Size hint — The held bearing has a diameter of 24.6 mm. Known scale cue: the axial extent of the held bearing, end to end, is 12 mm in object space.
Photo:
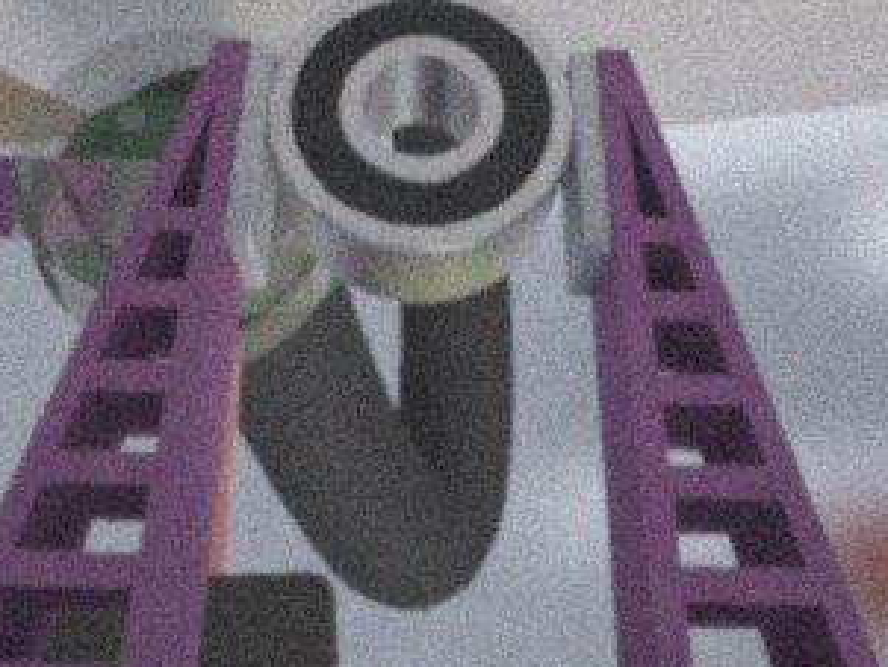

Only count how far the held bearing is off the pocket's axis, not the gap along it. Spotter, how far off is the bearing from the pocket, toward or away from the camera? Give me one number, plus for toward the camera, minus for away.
+23.1 mm

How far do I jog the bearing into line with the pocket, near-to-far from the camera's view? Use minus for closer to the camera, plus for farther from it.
+23.1 mm

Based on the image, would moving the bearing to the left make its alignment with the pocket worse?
No

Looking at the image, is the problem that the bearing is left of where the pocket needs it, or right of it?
It's right of it.

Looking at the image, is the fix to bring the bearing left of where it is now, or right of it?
The fix is to bring it left.
